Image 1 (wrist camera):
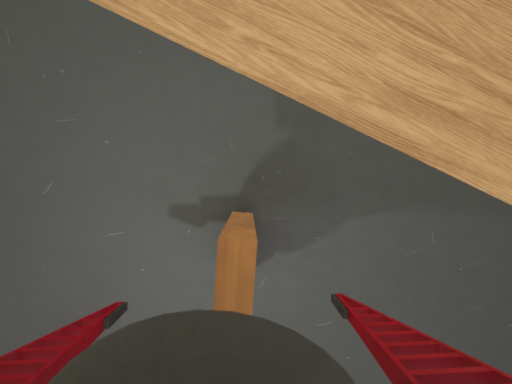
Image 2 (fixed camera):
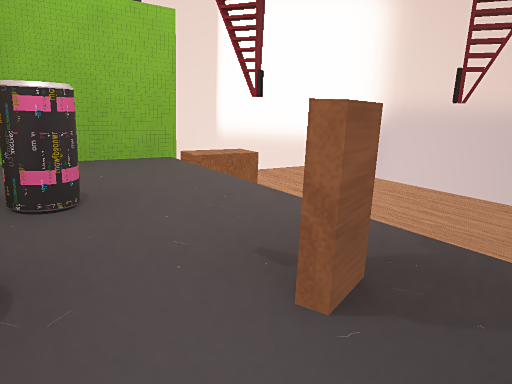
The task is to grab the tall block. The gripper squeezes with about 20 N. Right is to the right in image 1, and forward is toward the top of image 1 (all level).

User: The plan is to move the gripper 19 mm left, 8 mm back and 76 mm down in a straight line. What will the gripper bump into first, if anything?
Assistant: The tall block
